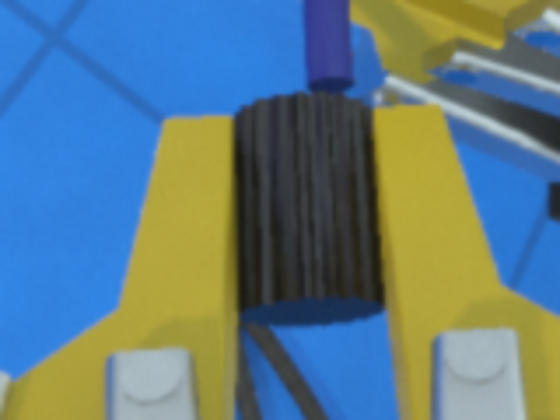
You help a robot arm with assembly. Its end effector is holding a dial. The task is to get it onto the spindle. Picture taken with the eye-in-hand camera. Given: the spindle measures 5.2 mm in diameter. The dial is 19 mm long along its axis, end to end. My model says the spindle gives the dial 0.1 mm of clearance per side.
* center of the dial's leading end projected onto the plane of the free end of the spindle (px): (302, 87)

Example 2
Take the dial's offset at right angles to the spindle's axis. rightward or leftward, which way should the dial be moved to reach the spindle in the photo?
rightward

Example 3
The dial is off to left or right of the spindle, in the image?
Left

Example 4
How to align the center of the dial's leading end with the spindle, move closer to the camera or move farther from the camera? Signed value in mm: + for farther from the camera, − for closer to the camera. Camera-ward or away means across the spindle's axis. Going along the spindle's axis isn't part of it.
0.0
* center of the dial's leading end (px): (303, 114)
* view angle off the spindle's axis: 71°
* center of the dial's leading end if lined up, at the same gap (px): (332, 113)
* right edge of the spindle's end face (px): (354, 84)
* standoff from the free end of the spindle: 2.9 mm
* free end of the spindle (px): (330, 85)
